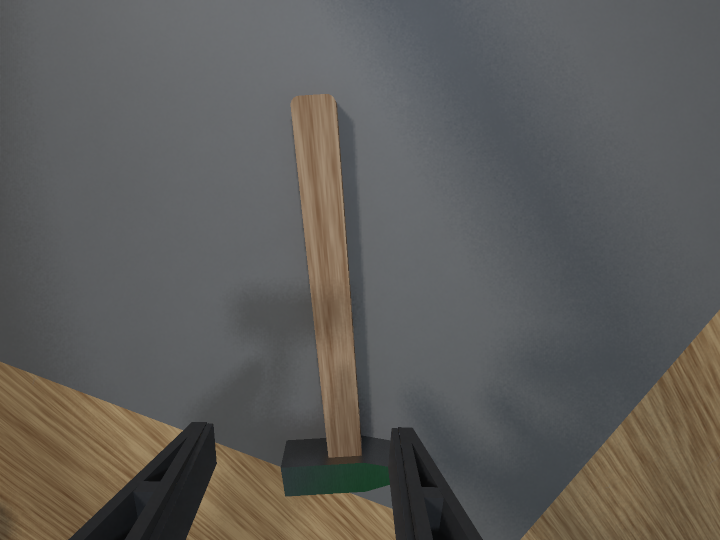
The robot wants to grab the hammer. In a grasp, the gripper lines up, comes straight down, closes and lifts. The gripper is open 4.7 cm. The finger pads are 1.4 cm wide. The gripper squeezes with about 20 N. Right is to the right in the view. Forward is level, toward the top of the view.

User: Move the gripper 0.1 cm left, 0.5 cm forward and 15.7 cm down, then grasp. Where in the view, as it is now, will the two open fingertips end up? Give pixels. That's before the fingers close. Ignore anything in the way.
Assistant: (292, 256) and (366, 259)

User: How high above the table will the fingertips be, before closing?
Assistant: 1.2 cm

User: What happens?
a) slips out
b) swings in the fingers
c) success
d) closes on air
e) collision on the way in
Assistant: b

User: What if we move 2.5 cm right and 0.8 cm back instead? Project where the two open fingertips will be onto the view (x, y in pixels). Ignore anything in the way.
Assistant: (310, 463) and (478, 467)

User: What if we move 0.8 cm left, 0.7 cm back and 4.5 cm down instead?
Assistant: (234, 371) and (357, 375)
